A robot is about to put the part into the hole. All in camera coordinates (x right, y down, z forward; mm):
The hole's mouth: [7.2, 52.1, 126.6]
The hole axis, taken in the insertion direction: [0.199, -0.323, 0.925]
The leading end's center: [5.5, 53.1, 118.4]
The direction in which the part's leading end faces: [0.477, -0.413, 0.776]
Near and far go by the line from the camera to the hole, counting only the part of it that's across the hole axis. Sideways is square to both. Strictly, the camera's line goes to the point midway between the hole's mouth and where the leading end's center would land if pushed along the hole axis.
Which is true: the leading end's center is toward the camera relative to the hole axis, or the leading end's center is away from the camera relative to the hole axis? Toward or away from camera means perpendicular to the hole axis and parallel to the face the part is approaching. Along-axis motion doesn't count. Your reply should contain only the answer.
toward
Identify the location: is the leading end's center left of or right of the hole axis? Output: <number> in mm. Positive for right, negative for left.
-0.3
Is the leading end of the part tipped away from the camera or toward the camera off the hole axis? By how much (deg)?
11 degrees toward
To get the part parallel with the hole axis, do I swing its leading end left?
yes
